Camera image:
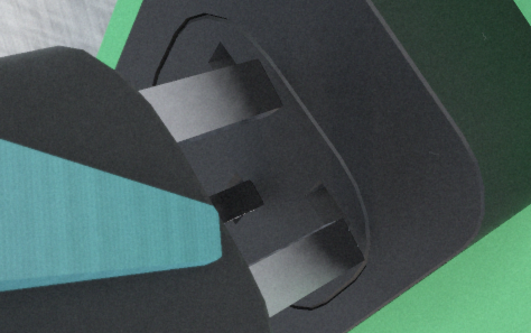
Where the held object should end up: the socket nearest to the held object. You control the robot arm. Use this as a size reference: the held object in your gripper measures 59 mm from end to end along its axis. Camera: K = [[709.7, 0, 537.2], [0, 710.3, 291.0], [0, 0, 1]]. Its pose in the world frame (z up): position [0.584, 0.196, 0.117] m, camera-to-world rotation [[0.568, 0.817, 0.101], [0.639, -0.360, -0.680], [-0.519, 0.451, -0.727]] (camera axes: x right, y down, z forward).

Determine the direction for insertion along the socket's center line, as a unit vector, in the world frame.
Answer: [0.00, 0.00, -1.00]

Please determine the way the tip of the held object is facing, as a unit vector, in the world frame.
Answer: [0.00, 0.01, -1.00]

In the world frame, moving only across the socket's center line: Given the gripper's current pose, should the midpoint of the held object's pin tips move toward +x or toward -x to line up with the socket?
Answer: -x

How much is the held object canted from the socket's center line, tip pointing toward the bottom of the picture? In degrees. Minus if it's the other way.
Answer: 0

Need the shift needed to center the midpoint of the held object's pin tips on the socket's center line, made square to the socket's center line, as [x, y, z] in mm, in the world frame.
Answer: [-3.4, -4.4, 0.0]

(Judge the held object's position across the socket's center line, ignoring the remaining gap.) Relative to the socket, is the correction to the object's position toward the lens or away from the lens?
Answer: Away from the lens

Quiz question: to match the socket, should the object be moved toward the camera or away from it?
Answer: Away from it

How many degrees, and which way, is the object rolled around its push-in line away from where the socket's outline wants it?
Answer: 13° clockwise.

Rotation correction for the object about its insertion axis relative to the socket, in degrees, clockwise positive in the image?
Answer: -13
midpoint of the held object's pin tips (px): x=271, y=184
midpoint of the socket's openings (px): x=254, y=175
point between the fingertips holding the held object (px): x=145, y=269
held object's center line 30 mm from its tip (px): x=55, y=279
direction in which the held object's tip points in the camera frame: [0.53, -0.45, 0.72]
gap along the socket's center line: 1 mm
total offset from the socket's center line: 6 mm
